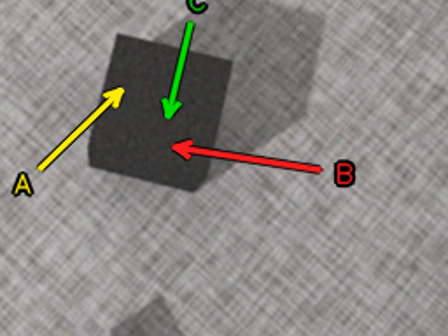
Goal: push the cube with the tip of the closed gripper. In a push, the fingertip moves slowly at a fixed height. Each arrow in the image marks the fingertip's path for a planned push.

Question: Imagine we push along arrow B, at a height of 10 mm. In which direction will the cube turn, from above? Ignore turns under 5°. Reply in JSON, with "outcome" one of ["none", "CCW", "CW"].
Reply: {"outcome": "CW"}
